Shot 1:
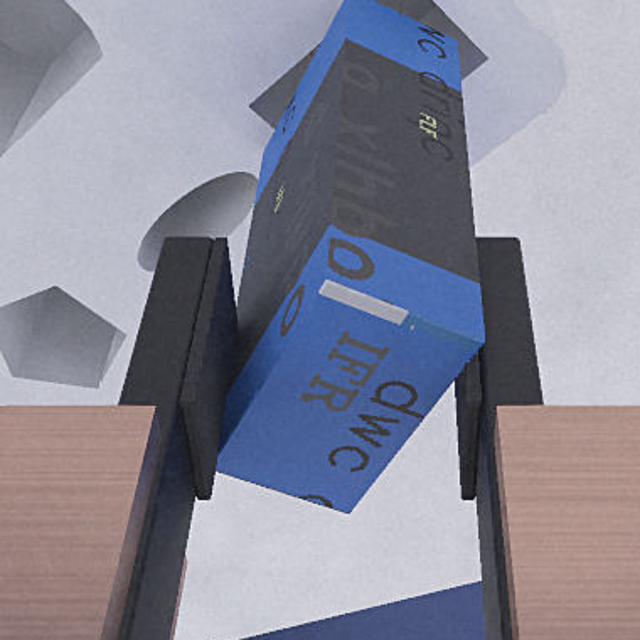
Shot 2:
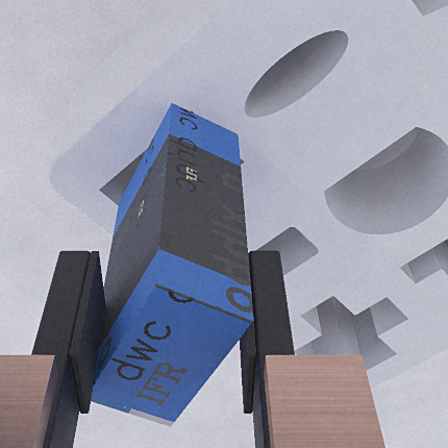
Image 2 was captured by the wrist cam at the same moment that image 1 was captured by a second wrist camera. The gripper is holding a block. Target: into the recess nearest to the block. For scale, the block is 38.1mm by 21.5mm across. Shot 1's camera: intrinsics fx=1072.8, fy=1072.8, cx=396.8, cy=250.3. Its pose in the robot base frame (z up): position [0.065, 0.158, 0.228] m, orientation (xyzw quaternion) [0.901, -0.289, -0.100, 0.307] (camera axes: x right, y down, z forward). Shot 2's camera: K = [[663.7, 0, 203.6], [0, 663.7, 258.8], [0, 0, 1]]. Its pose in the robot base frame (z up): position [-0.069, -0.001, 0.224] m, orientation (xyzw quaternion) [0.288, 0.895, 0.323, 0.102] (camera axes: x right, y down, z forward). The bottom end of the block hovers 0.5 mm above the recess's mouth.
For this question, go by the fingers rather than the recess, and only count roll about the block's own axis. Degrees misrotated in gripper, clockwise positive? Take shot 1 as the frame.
+28°
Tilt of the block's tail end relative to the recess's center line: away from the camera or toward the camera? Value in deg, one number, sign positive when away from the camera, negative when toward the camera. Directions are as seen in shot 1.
1
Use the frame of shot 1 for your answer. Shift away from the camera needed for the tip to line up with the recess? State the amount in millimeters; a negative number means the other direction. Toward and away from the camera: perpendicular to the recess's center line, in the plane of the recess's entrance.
-3
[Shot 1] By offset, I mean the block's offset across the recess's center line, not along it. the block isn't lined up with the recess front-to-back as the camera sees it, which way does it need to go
forward, toward the camera
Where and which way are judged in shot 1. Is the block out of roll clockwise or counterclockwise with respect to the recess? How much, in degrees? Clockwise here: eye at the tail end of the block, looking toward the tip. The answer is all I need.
counterclockwise, 20°
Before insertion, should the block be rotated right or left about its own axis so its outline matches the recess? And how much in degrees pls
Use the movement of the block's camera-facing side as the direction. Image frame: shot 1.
right, 20°
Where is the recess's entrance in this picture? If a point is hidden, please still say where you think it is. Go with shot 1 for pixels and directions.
(366, 82)
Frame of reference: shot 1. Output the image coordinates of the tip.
(356, 97)
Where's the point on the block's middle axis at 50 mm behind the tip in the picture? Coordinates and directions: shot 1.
(346, 268)
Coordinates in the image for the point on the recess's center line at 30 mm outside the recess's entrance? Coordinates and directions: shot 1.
(361, 172)
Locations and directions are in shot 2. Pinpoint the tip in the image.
(176, 169)
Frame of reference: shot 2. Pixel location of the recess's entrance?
(170, 176)
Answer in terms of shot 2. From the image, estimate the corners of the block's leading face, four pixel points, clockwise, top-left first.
(171, 102), (238, 133), (180, 227), (118, 202)
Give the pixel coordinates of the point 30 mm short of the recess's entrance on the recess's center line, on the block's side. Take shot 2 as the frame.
(166, 236)
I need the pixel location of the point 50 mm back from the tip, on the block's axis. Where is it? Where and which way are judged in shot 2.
(169, 275)
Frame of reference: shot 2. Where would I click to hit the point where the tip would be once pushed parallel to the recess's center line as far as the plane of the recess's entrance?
(176, 168)
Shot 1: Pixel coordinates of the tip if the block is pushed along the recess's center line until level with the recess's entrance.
(356, 96)
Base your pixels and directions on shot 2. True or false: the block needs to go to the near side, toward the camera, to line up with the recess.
False
